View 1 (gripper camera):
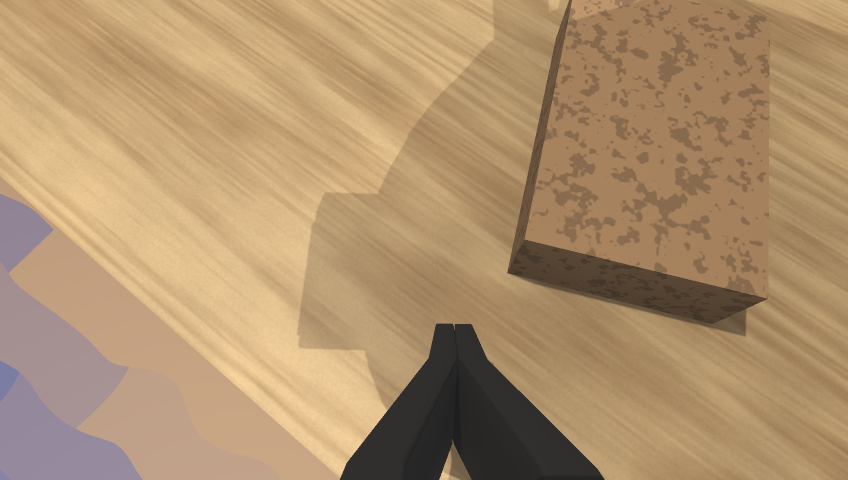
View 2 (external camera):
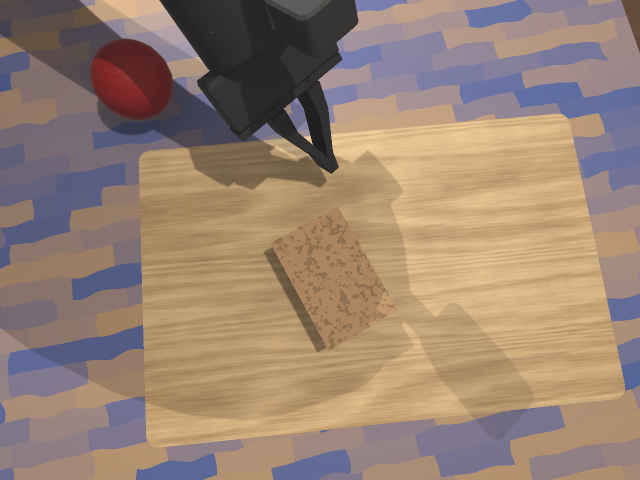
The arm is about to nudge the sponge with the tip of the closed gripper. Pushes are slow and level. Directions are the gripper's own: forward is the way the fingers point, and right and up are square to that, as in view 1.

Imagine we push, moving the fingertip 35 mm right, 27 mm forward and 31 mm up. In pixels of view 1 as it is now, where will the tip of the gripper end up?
[575, 221]

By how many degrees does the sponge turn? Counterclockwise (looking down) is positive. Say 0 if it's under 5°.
0
